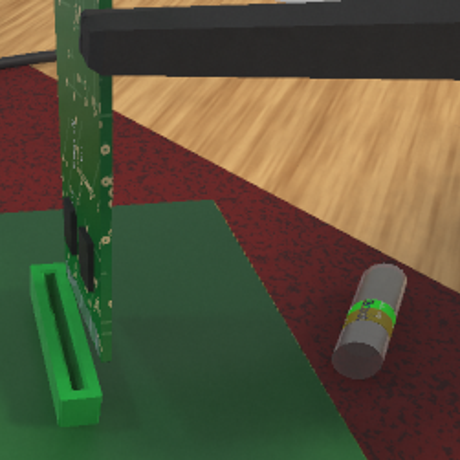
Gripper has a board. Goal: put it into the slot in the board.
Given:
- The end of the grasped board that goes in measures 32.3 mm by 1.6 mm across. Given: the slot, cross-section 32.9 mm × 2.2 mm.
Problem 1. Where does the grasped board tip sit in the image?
[86, 314]
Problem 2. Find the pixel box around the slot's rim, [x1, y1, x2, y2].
[44, 270, 85, 388]
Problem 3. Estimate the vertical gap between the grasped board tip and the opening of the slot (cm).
0.57 cm
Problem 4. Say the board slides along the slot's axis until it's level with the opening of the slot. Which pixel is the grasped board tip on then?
[84, 338]
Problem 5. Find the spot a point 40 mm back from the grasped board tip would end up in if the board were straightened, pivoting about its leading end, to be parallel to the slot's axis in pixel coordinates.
[108, 66]
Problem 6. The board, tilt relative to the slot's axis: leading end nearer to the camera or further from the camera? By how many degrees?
Nearer, 11°
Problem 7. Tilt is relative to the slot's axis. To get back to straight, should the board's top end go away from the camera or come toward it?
Toward
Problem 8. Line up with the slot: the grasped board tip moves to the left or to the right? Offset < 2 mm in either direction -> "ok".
Left
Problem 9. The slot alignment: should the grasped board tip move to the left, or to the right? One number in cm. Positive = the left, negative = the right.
0.41
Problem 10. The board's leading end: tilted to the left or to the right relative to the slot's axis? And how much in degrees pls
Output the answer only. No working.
Right, 6°
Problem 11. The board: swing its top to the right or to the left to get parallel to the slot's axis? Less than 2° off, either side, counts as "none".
Right
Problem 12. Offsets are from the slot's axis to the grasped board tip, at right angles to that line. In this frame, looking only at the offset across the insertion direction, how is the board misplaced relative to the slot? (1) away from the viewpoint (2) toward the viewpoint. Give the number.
2
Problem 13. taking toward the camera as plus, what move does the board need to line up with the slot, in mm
-3.5 mm
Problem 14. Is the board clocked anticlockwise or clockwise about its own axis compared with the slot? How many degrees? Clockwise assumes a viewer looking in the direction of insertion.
0°
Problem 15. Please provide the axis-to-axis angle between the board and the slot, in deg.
12°
